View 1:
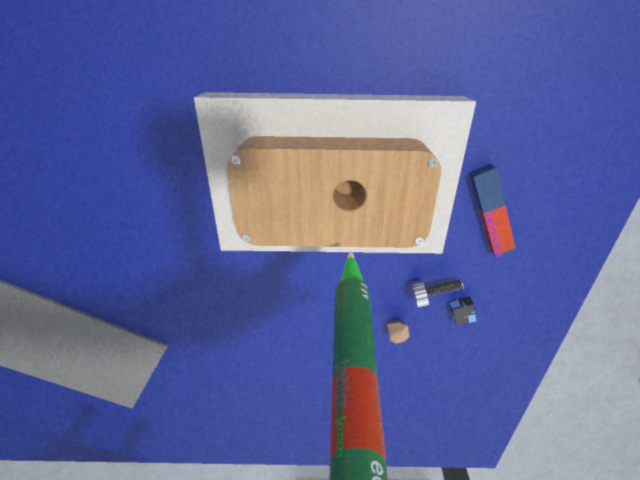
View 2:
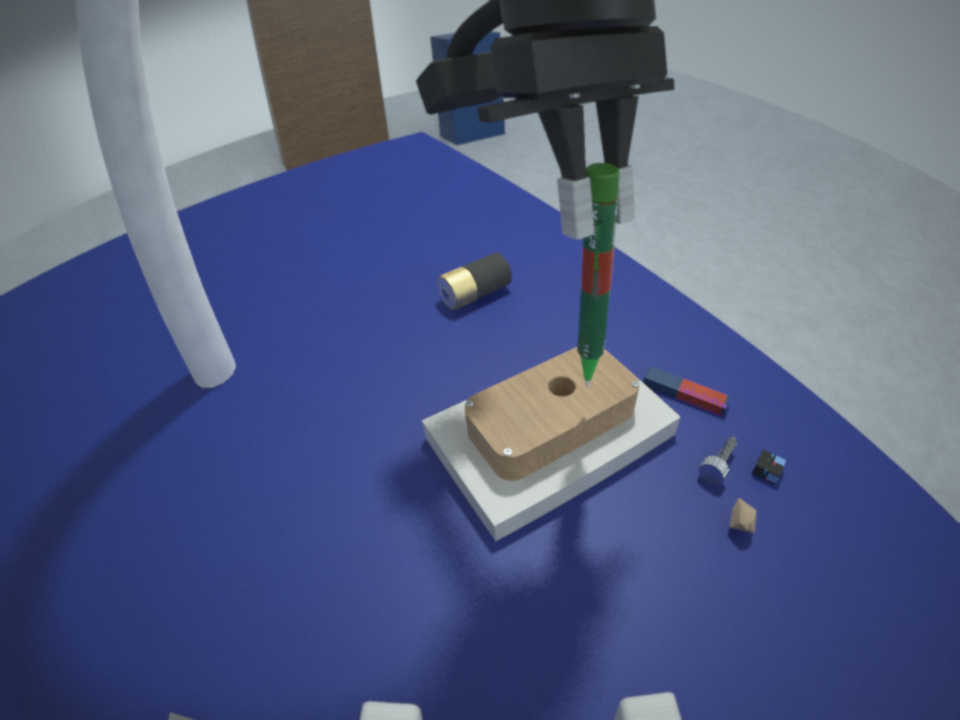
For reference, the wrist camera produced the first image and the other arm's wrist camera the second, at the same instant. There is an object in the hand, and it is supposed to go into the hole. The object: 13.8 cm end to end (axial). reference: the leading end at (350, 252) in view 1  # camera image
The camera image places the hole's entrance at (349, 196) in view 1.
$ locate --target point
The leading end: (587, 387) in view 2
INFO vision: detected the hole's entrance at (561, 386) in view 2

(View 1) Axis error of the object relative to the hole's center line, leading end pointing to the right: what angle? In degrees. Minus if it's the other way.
+2
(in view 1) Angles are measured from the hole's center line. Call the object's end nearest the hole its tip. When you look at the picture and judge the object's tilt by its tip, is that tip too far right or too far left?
The tip is too far right.
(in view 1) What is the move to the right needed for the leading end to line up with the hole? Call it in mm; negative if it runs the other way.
+2.6
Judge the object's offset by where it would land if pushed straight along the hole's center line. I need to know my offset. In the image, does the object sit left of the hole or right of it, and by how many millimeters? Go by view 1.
Left of it, 2.6 mm
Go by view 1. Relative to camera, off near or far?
Far
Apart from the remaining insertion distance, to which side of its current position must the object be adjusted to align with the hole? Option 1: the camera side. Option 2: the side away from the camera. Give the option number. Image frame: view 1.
1
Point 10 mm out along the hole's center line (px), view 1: (350, 204)
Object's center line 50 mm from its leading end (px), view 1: (353, 324)
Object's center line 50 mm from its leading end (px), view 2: (592, 323)
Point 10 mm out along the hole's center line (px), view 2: (562, 374)
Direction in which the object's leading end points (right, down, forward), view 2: [0.08, 0.71, 0.70]
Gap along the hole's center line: 18.3 mm
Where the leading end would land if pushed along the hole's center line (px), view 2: (584, 407)
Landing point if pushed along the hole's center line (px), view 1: (348, 234)
